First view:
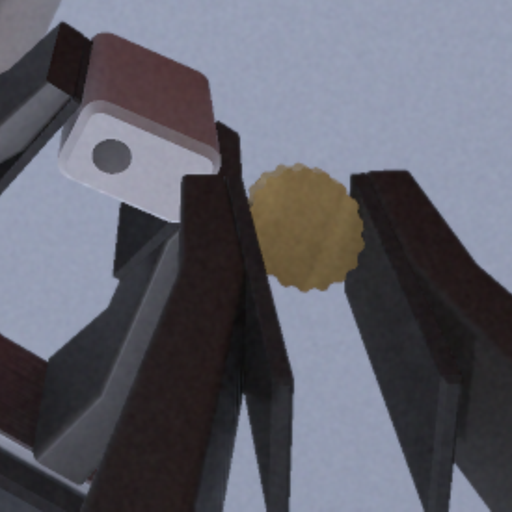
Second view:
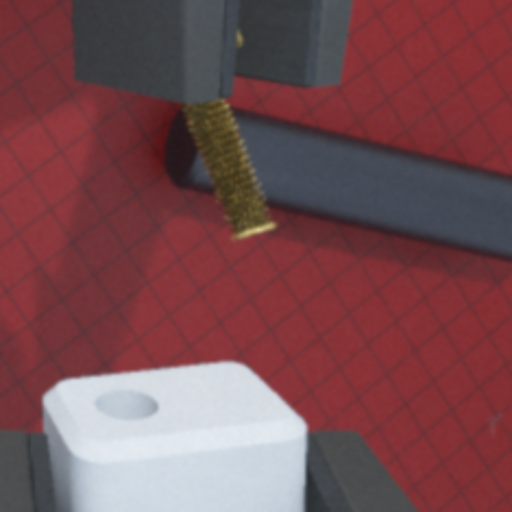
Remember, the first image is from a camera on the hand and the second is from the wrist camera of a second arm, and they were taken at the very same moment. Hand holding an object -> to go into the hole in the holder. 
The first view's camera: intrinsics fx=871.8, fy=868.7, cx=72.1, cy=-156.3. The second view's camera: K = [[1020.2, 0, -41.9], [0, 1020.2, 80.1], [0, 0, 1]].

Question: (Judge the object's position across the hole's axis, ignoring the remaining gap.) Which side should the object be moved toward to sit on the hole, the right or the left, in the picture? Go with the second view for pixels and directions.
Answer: left

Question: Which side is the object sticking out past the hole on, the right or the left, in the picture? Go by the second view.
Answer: right

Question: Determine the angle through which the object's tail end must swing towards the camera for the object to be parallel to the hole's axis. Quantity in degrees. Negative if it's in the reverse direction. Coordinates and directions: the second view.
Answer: 20

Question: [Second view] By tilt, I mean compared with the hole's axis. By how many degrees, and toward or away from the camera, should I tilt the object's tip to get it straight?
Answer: 20 degrees, away from the camera.

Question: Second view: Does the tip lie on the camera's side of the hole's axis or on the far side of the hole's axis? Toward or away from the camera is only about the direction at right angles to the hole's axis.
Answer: far side

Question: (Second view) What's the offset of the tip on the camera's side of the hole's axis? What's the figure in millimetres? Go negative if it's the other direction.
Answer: -21

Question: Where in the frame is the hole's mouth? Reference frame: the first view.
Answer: (111, 156)

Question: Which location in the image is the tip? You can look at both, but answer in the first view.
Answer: (271, 194)

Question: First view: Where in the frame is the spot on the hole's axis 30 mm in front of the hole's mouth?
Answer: (105, 286)

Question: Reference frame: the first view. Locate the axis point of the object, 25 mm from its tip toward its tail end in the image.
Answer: (300, 224)

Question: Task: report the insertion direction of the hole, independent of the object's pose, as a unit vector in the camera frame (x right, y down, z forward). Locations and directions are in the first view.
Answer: [0.07, -0.26, 0.96]

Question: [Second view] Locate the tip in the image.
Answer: (253, 233)

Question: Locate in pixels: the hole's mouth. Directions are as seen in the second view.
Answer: (126, 404)

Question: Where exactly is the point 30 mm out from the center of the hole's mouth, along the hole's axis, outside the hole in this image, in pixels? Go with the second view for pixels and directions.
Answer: (126, 134)

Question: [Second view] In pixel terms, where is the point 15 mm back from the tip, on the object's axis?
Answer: (210, 119)

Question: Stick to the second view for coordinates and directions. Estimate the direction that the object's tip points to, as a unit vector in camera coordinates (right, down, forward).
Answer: [0.30, 0.92, -0.24]

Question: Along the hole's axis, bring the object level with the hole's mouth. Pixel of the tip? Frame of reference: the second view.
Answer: (251, 335)

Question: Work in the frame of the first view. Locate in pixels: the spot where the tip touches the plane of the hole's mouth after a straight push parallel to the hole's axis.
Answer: (259, 143)
